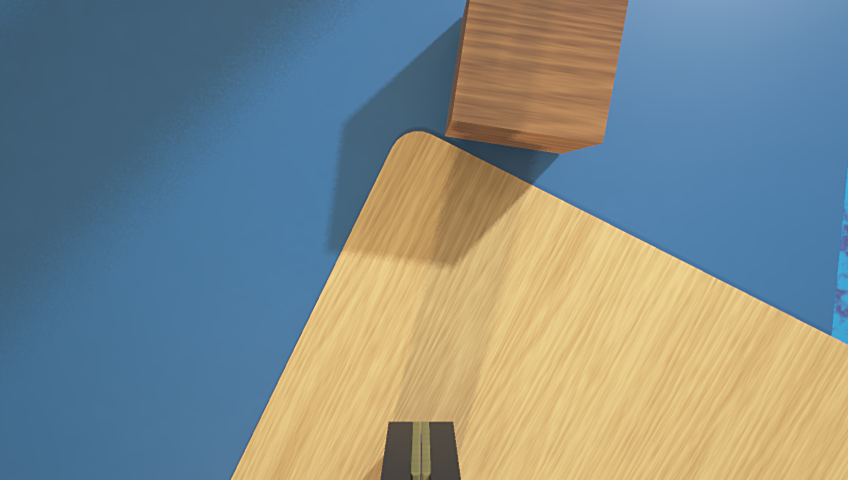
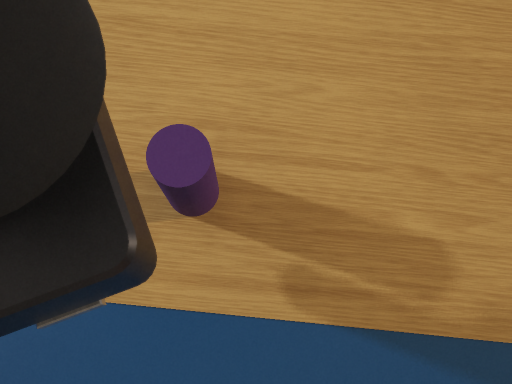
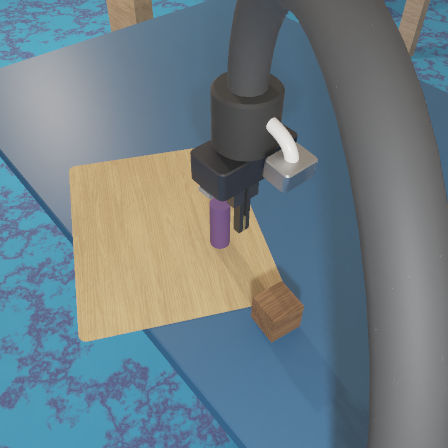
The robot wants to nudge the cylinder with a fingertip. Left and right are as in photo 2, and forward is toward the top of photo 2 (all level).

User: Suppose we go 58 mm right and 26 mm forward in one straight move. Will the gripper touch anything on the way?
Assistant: Yes.
